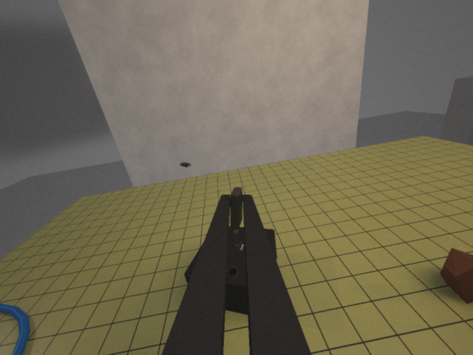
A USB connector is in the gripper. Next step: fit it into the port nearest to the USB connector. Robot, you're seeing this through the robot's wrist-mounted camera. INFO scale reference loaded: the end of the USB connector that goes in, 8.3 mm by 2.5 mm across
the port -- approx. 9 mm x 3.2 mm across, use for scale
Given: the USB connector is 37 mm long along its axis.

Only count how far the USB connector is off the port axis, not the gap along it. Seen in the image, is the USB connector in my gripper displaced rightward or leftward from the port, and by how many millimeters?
Leftward, 2.1 mm
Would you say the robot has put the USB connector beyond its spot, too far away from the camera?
No
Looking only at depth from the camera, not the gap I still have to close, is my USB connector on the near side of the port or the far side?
It's on the near side.
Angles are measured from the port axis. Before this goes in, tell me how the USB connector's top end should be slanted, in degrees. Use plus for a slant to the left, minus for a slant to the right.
+8°
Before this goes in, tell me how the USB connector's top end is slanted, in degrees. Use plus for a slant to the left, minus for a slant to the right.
-8°
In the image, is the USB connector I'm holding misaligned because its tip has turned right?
No
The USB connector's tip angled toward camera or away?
away
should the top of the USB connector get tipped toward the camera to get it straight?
no
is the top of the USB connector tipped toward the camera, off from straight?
yes
